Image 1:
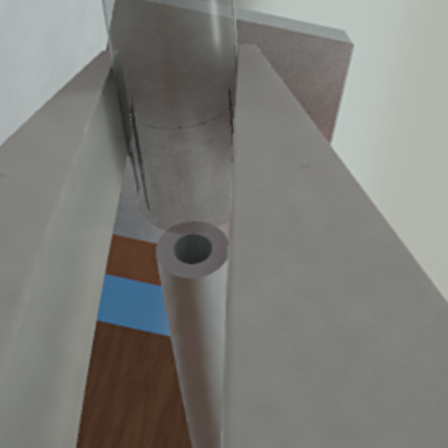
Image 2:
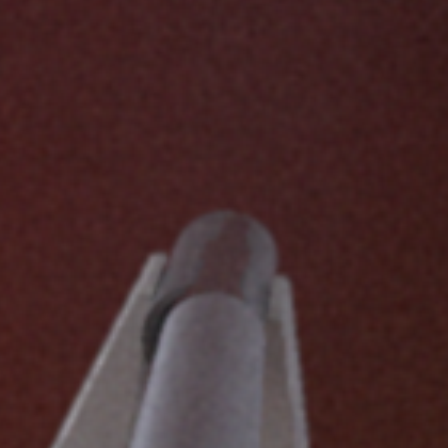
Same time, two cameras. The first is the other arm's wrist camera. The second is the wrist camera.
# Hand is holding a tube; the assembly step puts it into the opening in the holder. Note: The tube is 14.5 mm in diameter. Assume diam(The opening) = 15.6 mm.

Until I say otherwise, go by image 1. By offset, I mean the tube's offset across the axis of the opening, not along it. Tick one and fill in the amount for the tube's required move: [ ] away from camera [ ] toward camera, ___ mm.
Toward camera, 8.0 mm
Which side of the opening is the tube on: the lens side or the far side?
the far side
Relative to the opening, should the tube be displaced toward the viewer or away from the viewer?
Toward the viewer
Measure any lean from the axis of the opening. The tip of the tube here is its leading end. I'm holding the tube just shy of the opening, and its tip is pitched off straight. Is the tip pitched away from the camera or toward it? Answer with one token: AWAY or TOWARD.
TOWARD
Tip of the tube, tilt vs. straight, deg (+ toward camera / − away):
3°
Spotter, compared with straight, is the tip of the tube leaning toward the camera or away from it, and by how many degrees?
Toward the camera, 3°
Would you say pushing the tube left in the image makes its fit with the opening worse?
Yes
